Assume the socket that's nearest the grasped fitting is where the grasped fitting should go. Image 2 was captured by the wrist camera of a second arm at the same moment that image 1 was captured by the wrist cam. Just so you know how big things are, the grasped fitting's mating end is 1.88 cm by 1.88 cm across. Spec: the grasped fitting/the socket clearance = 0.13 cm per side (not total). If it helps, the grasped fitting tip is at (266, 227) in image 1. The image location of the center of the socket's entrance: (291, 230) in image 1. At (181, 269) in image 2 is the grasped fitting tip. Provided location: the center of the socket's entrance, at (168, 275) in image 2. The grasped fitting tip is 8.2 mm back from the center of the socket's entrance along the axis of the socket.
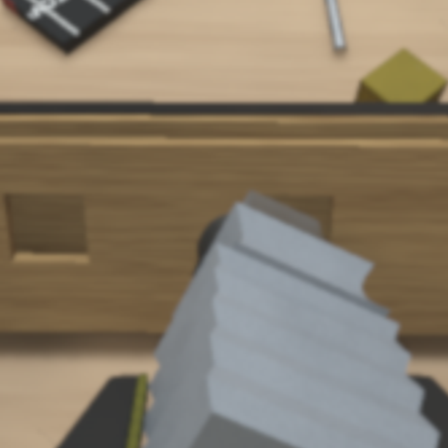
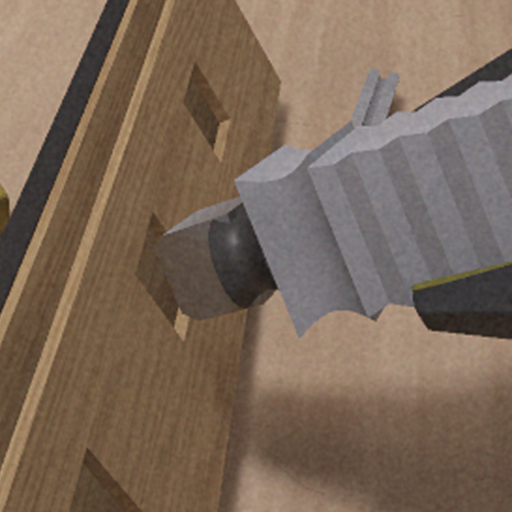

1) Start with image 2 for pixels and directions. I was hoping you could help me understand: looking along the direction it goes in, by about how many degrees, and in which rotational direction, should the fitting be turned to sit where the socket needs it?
26° counterclockwise
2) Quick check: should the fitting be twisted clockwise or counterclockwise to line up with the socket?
counterclockwise
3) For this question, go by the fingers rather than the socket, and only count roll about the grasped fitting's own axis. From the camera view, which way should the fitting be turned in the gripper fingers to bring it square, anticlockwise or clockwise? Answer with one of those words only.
anticlockwise
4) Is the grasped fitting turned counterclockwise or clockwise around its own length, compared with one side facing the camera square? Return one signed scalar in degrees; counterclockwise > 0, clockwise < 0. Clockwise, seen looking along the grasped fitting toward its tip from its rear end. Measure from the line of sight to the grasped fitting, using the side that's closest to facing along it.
11
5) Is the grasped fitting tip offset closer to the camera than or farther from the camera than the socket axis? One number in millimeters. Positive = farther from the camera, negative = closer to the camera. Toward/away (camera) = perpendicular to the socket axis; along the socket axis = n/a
-9.7
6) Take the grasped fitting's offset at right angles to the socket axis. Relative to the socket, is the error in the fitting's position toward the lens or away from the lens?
Toward the lens
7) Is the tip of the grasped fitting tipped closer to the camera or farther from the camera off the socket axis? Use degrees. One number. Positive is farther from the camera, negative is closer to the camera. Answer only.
2
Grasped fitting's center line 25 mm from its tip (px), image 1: (271, 291)
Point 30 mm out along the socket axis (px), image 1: (305, 308)
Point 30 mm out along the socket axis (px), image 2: (295, 238)
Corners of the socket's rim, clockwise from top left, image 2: (152, 211), (197, 275), (183, 341), (135, 274)
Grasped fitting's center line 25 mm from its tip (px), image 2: (292, 235)
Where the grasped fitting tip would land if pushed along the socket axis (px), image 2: (148, 278)
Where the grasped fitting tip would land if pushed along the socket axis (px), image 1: (264, 209)
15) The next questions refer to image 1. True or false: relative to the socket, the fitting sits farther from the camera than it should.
False
